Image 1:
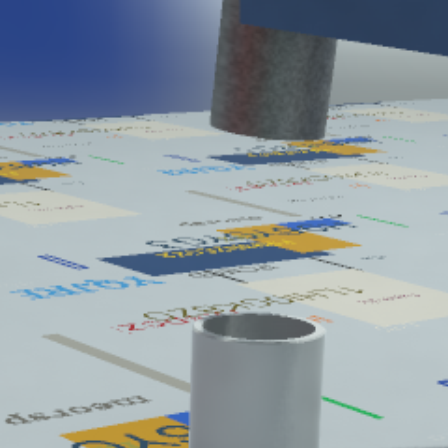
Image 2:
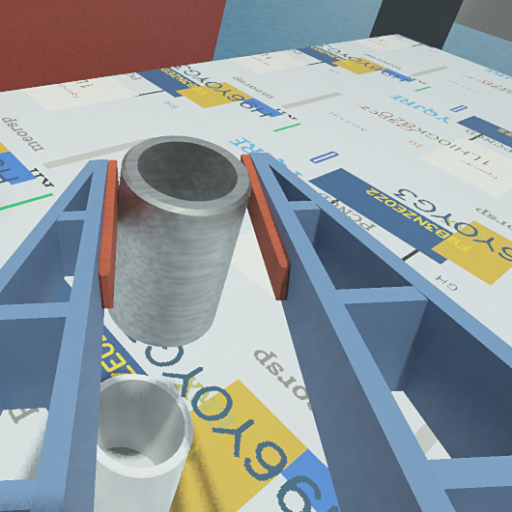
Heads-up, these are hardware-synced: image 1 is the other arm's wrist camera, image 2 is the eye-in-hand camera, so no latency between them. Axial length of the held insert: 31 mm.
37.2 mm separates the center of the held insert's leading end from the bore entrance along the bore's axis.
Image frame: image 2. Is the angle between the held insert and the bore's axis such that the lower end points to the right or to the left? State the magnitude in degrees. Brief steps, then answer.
Lower end at [161, 300]
30 mm back along its center line: [186, 176]
If it were straight, that would be at [192, 169]
The difference has a component of 4.0 px to the left
At about 6.1 px/mm, that's 4.0 / 6.1 = 0.7 mm
Its top leans asin(0.7 / 30) = 1° that way, so its lower end points to the right
Answer: right, 1°
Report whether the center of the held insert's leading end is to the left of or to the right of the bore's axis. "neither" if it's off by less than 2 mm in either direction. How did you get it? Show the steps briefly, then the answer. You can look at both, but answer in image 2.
Lower end at [161, 300], bore at [137, 420]
Gap along the axis ≈ 37.2 mm
Pushed straight in, it lands at [133, 420]
Its miss has a component of 4.4 px to the left
Scale that way ≈ 4.43 px/mm
Offset = 4.4 / 4.43 = 1.0 mm
Answer: neither
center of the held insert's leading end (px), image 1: [267, 129]
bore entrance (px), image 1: [258, 326]
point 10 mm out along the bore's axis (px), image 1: [260, 275]
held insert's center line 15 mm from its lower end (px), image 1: [277, 45]
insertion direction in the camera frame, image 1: [-0.03, 0.94, 0.35]
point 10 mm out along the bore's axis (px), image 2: [144, 392]
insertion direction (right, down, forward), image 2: [-0.16, 0.85, 0.50]
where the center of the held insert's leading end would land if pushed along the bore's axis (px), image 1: [258, 327]
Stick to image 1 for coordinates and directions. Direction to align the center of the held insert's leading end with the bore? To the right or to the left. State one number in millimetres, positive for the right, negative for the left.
0.0
